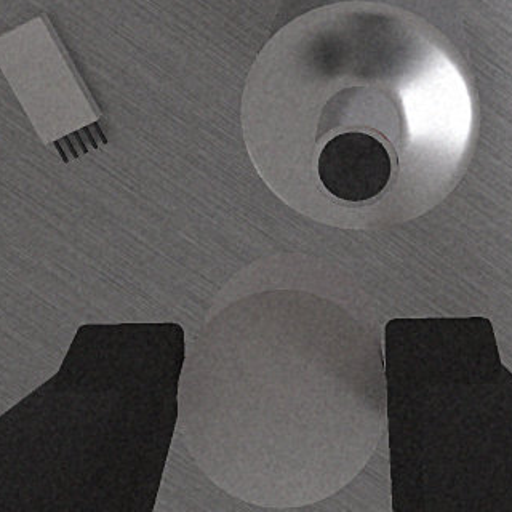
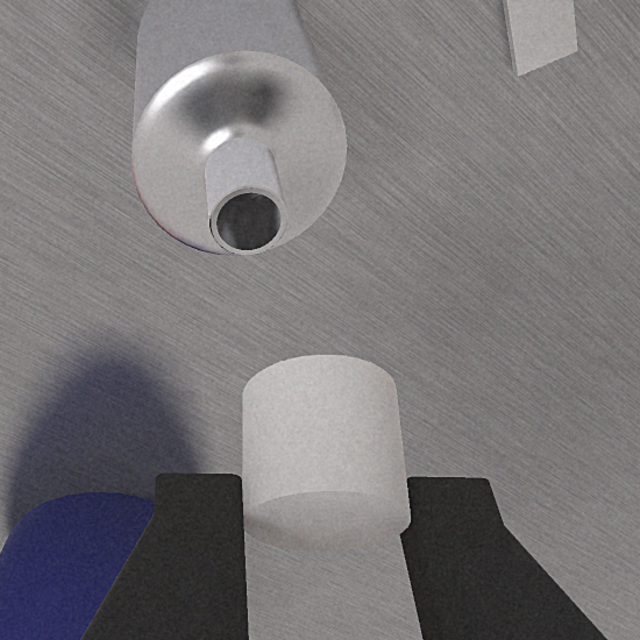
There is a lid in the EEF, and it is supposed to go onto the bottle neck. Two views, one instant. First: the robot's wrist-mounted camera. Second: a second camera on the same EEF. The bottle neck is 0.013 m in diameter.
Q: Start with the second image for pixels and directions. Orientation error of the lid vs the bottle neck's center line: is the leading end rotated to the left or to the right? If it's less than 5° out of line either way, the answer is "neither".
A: Right

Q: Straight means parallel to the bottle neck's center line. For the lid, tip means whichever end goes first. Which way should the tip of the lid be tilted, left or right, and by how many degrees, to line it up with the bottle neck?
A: Left, 7 degrees

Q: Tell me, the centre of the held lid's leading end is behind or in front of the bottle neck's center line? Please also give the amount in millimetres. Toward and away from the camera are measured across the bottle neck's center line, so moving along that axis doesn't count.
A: In front, 0.4 mm

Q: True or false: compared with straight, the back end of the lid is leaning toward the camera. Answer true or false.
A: false
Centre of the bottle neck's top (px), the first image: (354, 166)
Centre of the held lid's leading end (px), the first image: (291, 343)
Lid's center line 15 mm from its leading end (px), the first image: (283, 390)
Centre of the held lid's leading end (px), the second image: (318, 394)
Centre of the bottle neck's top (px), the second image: (248, 222)
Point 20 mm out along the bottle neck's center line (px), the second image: (260, 294)
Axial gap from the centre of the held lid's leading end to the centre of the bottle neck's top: 43.2 mm
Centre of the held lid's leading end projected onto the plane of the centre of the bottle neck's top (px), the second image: (278, 213)
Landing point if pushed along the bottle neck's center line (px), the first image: (322, 177)
